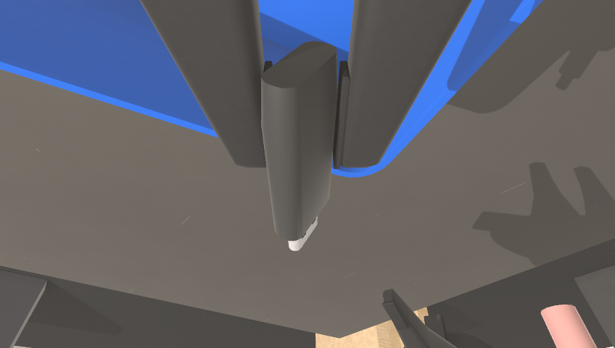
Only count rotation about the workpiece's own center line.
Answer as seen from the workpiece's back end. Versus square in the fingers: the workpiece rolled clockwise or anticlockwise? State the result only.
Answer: clockwise
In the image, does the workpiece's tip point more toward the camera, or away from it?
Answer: away
